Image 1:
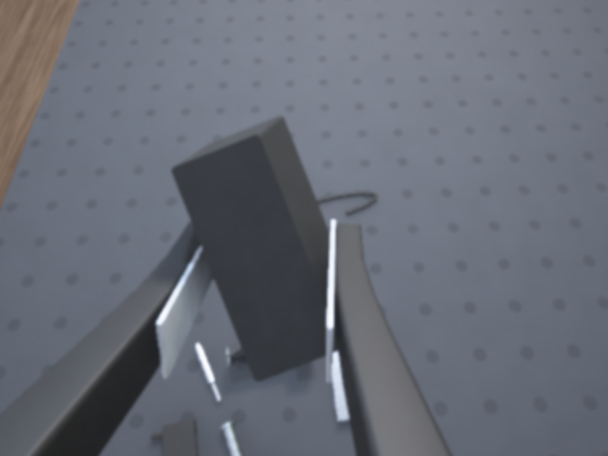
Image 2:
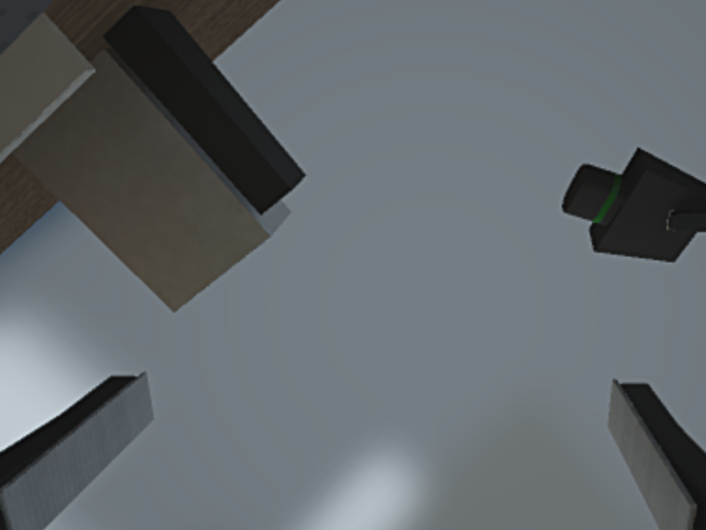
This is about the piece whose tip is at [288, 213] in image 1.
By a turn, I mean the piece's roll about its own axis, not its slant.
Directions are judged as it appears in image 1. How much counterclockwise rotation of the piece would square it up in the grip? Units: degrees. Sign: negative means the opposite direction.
-22
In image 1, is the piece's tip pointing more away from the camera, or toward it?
Away
